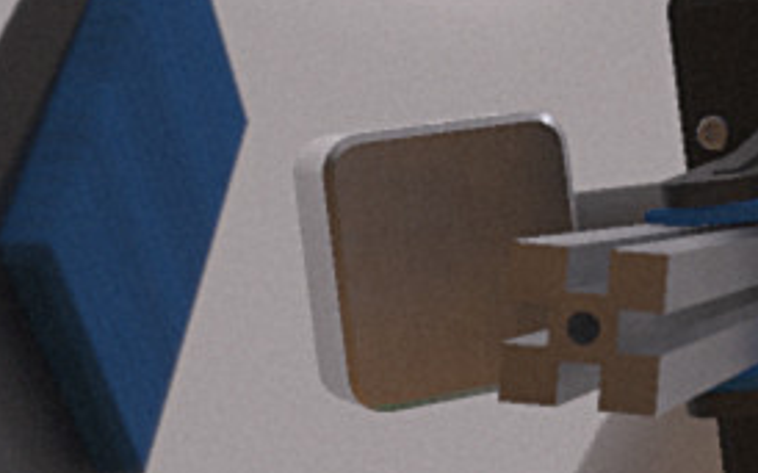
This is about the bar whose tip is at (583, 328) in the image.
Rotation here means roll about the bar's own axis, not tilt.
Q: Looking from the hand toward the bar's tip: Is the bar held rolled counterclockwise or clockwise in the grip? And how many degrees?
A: Counterclockwise, 11°

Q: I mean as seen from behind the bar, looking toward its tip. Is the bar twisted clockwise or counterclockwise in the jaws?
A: Counterclockwise
